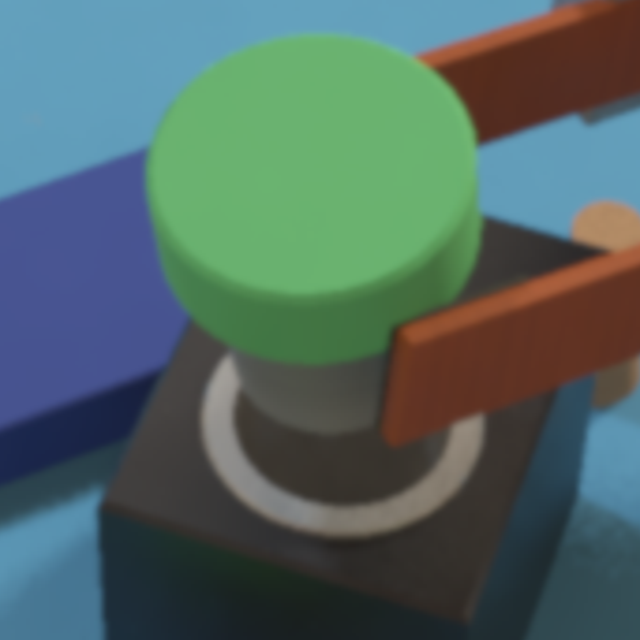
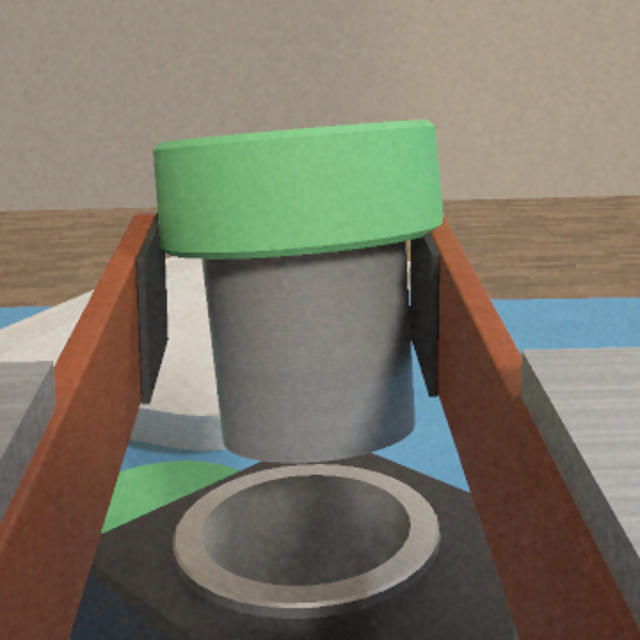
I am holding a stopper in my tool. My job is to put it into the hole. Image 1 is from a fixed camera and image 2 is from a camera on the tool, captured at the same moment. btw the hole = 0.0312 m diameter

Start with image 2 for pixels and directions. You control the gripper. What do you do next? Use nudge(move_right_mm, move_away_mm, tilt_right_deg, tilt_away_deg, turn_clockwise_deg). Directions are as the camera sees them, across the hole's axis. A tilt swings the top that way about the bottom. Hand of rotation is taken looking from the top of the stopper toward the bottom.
nudge(-2.6, -0.4, 2, -7, 0)
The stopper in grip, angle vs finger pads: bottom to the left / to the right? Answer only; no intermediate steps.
Right
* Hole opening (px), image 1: (342, 416)
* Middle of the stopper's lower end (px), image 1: (333, 343)
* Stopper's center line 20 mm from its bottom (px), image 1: (323, 264)
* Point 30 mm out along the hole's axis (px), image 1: (347, 285)
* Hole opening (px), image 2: (306, 524)
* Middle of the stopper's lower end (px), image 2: (319, 429)
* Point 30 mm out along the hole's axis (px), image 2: (297, 328)
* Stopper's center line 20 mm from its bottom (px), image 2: (307, 294)
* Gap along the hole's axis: 14.3 mm
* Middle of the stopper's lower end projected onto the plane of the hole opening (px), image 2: (323, 522)
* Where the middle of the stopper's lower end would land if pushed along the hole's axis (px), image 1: (331, 404)
